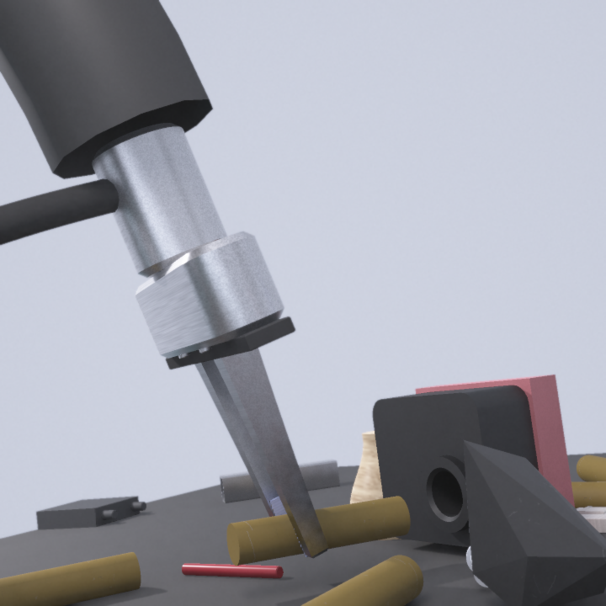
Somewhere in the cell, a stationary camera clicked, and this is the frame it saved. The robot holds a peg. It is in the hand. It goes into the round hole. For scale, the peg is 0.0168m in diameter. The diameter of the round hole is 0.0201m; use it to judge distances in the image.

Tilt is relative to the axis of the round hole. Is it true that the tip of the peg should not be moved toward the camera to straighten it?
Yes
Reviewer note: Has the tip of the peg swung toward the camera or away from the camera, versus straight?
The tip has swung 11° toward the camera.
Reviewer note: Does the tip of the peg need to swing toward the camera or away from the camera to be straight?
The tip needs to swing 11° away from the camera.
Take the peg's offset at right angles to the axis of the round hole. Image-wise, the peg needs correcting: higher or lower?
Higher
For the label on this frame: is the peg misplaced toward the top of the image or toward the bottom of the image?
Bottom
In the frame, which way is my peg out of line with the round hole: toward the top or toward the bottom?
bottom
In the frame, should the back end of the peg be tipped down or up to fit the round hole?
down
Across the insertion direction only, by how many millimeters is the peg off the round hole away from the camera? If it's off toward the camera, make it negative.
+10.9 mm
